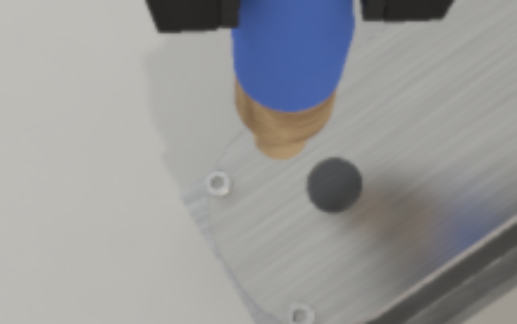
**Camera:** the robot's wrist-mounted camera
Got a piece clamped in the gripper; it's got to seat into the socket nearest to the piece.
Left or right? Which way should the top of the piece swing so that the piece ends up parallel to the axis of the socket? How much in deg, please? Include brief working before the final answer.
Tip at (280, 135)
30 mm back along its center line: (290, 36)
If it were straight, that would be at (208, 61)
The difference has a component of 79.4 px right
At about 8.61 px/mm, that's 79.4 / 8.61 = 9.2 mm
Its top leans asin(9.2 / 30) = 18° that way, so its tip points left
Answer: left, 18°

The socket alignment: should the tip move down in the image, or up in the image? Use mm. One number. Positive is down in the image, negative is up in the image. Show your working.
Tip at (280, 135), socket at (334, 184)
Gap along the axis ≈ 18.5 mm
Pushed straight in, it lands at (314, 171)
Its miss has a component of 15.3 px up in the image
Scale that way ≈ 6.82 px/mm
Offset = 15.3 / 6.82 = 2.2 mm
Answer: 2.2

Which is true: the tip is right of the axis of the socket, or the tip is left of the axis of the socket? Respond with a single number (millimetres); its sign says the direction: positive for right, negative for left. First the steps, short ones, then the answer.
Tip at (280, 135), socket at (334, 184)
Gap along the axis ≈ 18.5 mm
Pushed straight in, it lands at (314, 171)
Its miss has a component of 18.8 px left
Scale that way ≈ 6.86 px/mm
Offset = 18.8 / 6.86 = 2.7 mm
Answer: -2.7

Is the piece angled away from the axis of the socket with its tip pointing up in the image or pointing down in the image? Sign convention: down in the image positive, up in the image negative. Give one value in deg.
5
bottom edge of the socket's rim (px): (335, 213)
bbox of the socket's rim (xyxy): [306, 157, 362, 213]
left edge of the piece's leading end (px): (252, 135)
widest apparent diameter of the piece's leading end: 55 px
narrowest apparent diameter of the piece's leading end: 50 px
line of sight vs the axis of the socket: 19°
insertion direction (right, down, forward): [0.33, 0.37, 0.87]
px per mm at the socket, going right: 6.9
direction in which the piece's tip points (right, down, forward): [0.03, 0.46, 0.89]
